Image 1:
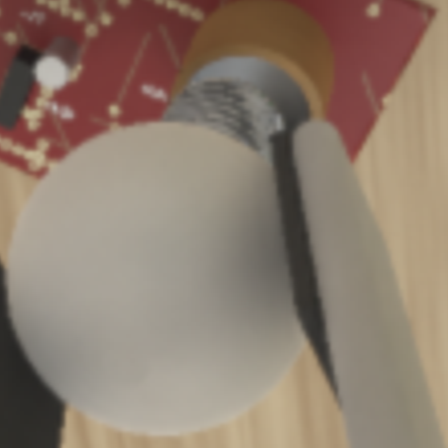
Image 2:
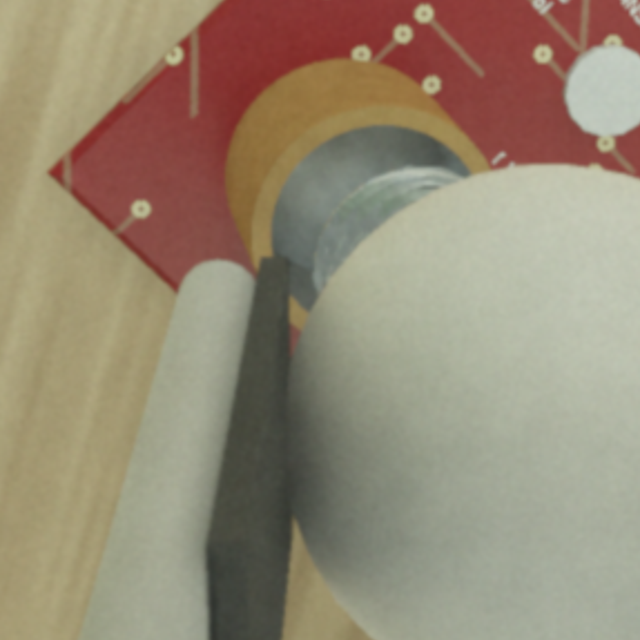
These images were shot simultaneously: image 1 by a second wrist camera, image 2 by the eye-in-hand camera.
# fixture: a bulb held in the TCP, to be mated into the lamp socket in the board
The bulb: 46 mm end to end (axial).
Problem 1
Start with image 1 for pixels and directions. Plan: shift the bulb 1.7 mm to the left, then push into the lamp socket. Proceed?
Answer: Not yet. That move goes the wrong way. Tilt the bulb's rear end 2° to the right, pivoting on its leading end. Move the bulb 1.7 mm to the right. Then guide it straight in.
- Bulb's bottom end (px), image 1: [225, 130]
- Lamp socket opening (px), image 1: [244, 118]
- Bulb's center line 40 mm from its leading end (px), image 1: [141, 328]
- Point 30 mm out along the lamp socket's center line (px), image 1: [203, 249]
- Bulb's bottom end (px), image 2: [410, 262]
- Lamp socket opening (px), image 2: [378, 231]
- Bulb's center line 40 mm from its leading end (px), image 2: [601, 497]
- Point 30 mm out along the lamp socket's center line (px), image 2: [477, 383]
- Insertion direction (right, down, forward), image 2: [-0.19, -0.31, 0.93]
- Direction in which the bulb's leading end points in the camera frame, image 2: [-0.24, -0.31, 0.92]
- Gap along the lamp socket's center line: 4.3 mm
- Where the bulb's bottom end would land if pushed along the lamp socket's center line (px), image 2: [397, 243]
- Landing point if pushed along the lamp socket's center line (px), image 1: [230, 114]
